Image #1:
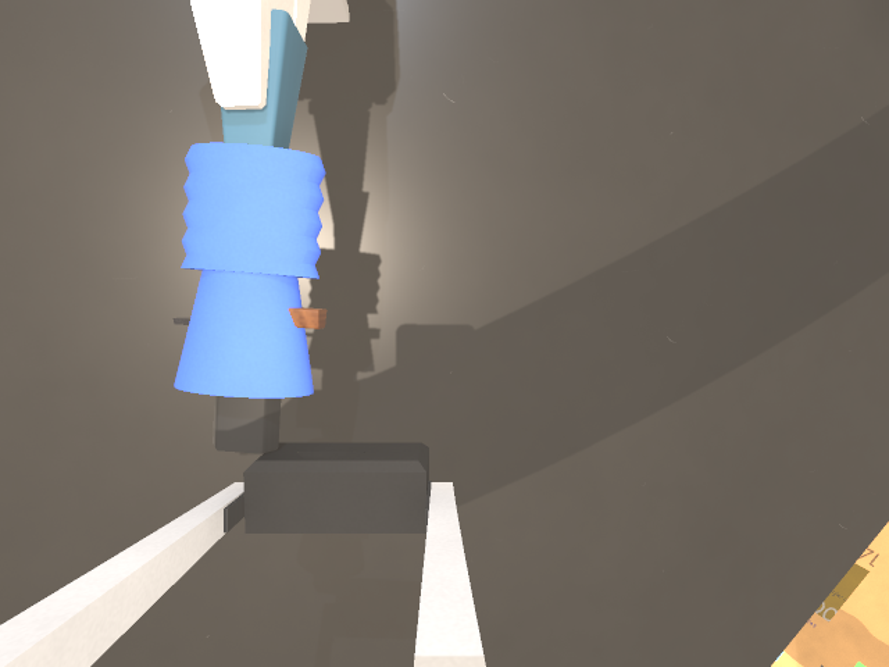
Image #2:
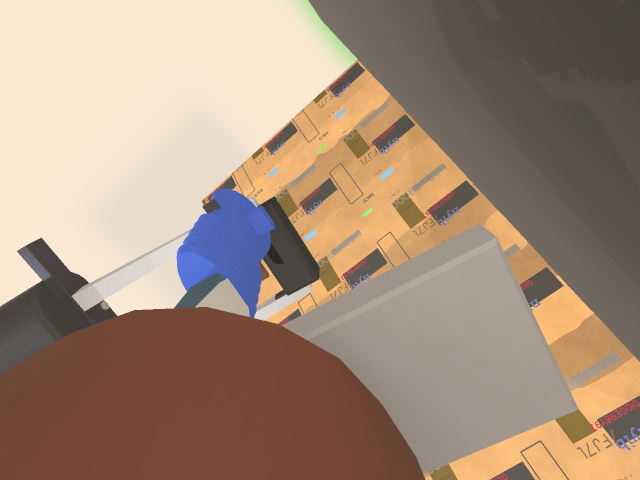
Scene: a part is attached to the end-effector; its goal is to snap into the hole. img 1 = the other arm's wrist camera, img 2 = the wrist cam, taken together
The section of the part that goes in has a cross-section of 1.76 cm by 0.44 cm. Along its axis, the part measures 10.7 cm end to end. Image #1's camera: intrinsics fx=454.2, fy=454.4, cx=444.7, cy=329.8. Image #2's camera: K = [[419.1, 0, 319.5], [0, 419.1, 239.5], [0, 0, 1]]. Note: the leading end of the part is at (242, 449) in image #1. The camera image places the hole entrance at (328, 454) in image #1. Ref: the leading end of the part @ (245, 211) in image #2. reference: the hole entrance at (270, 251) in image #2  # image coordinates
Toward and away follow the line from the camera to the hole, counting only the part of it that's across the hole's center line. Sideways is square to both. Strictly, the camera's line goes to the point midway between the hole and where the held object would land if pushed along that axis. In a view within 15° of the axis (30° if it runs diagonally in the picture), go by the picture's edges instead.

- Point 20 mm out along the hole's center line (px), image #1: (327, 378)
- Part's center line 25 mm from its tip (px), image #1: (246, 355)
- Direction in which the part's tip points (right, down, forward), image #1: [-0.07, 1.00, 0.06]
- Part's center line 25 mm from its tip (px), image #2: (238, 231)
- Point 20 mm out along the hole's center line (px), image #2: (265, 267)
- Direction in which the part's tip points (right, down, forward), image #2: [-0.04, -0.39, 0.92]
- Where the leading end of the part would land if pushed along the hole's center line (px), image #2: (246, 211)
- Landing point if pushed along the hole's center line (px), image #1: (242, 453)
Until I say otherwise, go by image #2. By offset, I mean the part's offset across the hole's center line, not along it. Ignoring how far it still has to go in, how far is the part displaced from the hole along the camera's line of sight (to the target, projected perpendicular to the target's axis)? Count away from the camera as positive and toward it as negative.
-14 mm
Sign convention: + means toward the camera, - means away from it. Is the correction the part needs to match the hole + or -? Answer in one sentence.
The correction is -.
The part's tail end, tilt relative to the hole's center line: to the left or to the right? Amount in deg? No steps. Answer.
4° right
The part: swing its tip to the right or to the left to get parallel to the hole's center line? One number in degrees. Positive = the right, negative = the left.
4
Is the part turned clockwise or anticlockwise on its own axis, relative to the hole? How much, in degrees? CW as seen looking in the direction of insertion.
0°
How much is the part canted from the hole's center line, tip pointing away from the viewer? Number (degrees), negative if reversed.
-2
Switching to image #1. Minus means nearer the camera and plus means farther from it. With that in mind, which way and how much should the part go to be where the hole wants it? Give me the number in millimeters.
-8 mm
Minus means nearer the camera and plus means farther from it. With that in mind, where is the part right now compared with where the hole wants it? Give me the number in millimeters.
+8 mm
